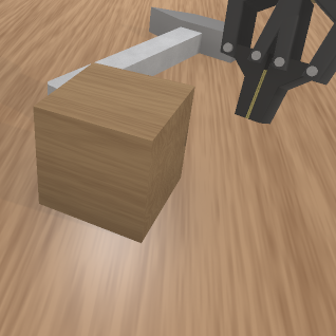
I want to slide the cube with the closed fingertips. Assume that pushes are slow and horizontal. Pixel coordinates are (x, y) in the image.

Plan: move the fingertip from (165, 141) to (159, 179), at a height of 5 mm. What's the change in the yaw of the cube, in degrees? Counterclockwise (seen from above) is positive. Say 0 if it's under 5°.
-26
